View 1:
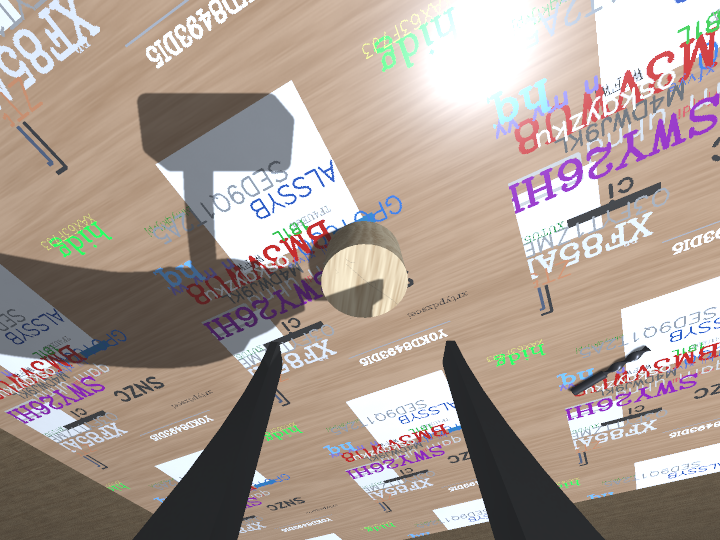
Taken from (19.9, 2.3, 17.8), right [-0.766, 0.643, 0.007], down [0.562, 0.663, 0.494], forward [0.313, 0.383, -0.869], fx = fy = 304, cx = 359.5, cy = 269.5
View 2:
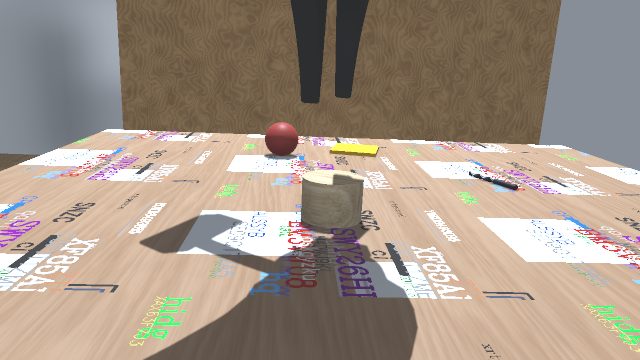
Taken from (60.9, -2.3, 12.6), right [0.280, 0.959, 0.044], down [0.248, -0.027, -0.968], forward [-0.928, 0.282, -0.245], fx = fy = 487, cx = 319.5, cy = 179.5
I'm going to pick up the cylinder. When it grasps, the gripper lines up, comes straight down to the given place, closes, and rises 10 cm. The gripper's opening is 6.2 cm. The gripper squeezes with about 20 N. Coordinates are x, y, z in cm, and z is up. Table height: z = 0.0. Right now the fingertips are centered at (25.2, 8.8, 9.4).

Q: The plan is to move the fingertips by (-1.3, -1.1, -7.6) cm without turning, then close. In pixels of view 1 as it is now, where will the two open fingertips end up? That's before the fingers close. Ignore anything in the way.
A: (312, 233) and (420, 232)

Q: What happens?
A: A finger catches its edge, and pushes it aside.

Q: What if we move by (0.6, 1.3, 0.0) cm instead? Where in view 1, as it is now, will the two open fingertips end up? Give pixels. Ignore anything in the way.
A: (293, 378) and (447, 376)

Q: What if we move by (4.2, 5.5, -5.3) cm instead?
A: (318, 371) and (414, 370)

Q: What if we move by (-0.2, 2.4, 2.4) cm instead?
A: (320, 442) and (503, 440)

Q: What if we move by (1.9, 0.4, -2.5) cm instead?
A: (271, 337) and (402, 336)

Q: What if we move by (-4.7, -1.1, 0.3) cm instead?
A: (357, 268) and (557, 267)

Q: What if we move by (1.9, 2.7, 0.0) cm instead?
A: (297, 408) and (440, 407)

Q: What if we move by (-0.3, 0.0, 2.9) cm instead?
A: (266, 419) and (477, 418)

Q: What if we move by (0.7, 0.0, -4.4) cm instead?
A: (290, 295) and (411, 294)
